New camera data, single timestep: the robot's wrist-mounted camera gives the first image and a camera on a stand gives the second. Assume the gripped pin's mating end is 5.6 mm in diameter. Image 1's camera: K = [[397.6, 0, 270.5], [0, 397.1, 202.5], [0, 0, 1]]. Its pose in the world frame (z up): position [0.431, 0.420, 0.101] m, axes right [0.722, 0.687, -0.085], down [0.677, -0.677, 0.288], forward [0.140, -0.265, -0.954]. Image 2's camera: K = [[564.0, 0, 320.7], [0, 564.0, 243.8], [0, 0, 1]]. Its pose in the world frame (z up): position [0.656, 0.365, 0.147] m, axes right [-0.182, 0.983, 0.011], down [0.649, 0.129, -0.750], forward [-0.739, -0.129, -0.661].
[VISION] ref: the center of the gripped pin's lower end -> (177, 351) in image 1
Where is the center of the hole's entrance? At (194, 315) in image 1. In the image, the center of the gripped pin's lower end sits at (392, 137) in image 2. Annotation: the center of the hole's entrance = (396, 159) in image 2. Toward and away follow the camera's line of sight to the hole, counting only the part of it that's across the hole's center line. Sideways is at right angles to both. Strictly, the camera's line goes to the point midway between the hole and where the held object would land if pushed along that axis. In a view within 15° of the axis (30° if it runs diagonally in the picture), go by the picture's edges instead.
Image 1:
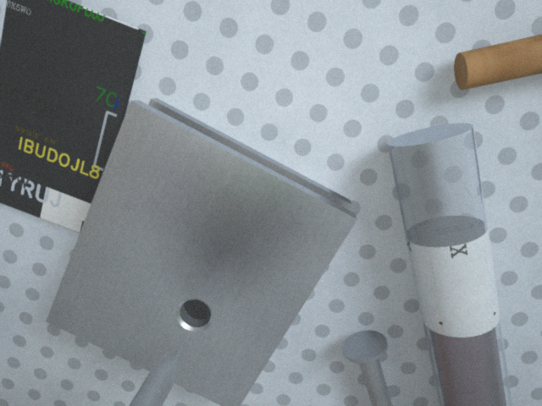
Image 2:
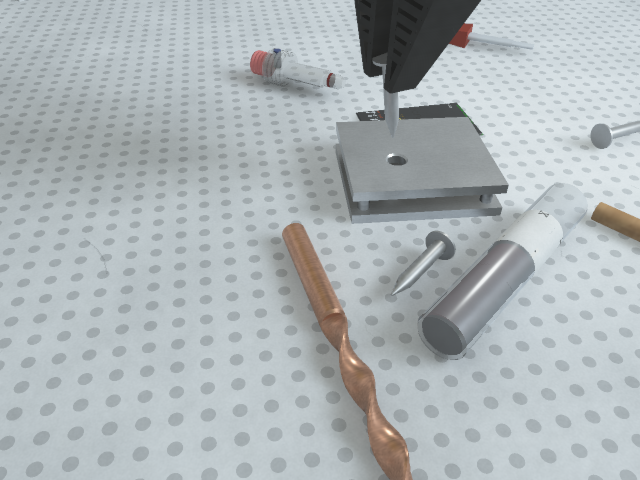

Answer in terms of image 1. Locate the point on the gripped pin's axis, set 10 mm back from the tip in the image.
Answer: (157, 386)
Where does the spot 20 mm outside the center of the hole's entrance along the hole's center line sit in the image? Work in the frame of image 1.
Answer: (167, 370)
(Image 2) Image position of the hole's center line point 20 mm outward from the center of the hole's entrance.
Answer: (401, 117)
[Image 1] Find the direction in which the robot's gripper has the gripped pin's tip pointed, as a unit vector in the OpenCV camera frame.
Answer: [0.19, -0.37, 0.91]
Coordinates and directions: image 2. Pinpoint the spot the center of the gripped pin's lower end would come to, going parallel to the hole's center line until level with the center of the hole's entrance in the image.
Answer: (390, 159)
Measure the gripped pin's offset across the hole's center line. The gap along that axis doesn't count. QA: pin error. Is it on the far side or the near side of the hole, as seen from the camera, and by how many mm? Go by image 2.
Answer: Near side, 0.8 mm
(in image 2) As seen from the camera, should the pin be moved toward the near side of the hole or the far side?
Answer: far
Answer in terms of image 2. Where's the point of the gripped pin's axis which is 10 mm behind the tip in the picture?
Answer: (391, 115)
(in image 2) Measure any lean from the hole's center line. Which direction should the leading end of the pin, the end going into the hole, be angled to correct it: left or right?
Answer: left
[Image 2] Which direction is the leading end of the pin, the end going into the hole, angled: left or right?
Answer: right
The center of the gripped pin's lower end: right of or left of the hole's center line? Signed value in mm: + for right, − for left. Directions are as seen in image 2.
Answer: -2.6
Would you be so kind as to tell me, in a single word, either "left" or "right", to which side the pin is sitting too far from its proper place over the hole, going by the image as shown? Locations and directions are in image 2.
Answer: left
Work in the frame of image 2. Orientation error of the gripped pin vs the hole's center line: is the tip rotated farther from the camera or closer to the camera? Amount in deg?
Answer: 1.0° closer
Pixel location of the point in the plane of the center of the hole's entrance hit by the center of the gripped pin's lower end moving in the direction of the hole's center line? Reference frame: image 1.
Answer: (190, 323)
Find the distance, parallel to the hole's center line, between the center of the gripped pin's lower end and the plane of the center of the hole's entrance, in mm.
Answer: 10.8 mm
